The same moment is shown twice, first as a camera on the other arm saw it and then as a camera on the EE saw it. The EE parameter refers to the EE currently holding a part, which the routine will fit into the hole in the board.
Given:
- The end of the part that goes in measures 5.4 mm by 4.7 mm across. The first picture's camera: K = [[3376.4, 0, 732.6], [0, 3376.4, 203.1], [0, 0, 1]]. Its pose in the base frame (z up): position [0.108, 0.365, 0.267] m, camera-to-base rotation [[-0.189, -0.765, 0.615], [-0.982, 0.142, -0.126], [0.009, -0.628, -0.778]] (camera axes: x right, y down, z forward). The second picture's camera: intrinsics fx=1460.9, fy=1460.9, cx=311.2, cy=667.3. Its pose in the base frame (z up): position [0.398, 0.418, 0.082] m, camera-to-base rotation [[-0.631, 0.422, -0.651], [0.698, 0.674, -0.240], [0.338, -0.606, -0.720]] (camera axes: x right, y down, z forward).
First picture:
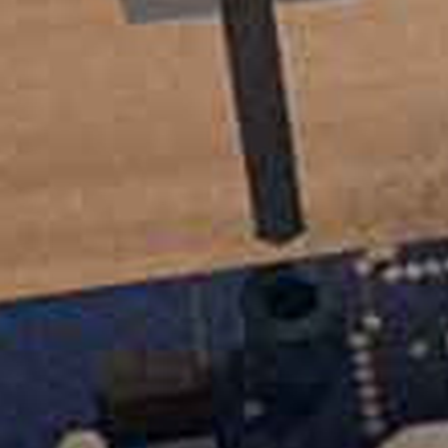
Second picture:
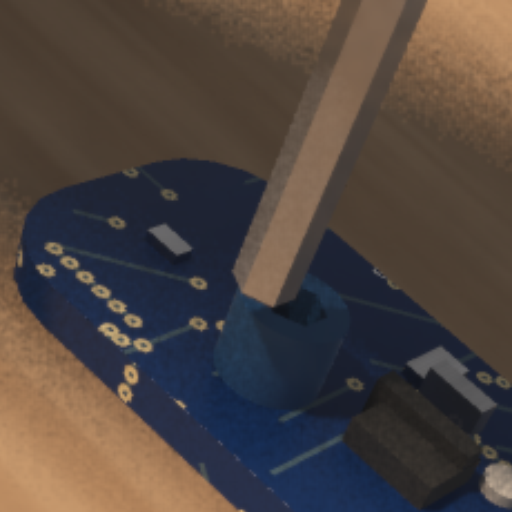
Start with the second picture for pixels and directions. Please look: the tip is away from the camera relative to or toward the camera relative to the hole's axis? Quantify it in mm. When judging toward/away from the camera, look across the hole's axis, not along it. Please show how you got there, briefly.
The second picture: tip at (262, 288), hole at (295, 303)
The first picture: tip at (279, 226), hole at (291, 299)
Let g be the gap along the axis, d the offset away from the second picture's camera, and s the offset to the right in the second picture
s ≈ -2.9 mm
In the second picture it looks 0.0 mm out along the axis: 0.83 g + 0.56 d + 0.01 s = 0.0
In the first picture it looks 7.0 mm out along the axis: 0.61 g - 0.69 d - 0.39 s = 7.0
Solving: g = 3.6 mm, d = -5.3 mm
Answer: Toward, 5.3 mm
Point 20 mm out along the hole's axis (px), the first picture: (270, 164)
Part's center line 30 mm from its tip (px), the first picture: (249, 25)
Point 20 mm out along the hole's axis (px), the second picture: (384, 91)
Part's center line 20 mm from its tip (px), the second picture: (359, 59)
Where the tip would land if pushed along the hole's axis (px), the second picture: (248, 323)
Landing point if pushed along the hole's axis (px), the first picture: (283, 249)
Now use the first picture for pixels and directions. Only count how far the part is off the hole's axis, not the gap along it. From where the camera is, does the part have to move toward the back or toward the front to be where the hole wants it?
front
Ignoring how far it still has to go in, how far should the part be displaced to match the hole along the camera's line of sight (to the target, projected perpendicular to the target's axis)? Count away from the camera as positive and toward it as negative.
-6.1 mm
